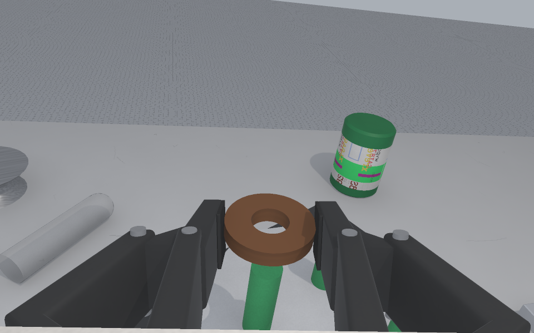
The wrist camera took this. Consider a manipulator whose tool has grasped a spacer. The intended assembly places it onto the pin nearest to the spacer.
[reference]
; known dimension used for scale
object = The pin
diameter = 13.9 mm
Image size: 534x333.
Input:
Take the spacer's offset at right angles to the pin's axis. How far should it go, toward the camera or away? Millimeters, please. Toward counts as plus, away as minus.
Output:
-7.2 mm
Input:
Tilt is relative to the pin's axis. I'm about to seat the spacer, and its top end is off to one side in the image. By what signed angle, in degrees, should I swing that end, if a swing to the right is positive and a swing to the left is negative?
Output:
2.0°
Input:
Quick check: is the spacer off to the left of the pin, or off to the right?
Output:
It's off to the left.
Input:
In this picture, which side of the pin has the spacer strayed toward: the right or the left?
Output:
It has strayed toward the left.
